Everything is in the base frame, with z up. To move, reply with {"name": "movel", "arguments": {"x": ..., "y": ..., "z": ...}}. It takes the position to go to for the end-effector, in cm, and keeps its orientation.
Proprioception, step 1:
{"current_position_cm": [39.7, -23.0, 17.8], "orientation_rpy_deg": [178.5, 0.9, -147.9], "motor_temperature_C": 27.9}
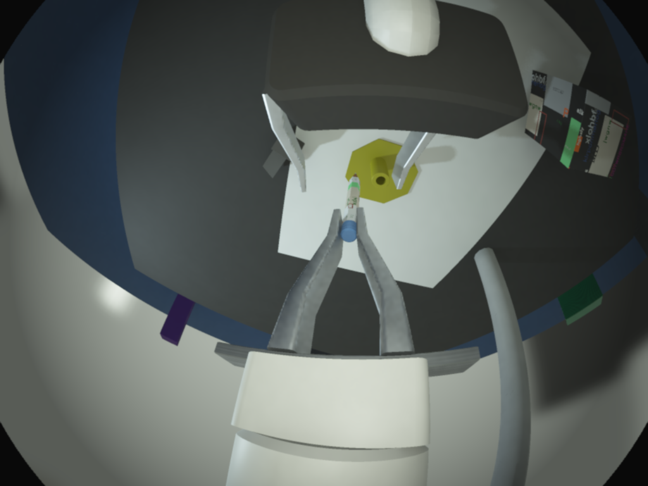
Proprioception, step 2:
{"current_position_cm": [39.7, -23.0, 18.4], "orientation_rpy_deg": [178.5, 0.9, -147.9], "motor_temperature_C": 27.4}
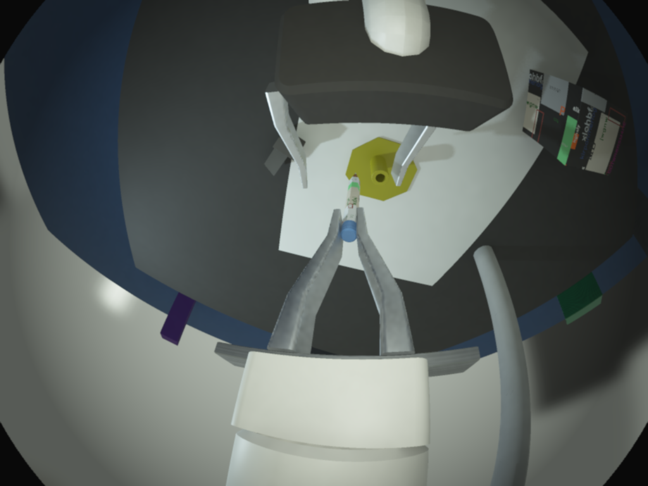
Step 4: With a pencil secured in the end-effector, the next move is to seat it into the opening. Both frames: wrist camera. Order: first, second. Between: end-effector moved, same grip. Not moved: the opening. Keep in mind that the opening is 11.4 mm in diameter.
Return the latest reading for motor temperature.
27.4 C

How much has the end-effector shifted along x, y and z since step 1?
[0.0, 0.0, 0.6]

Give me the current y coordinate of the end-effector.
-23.0 cm
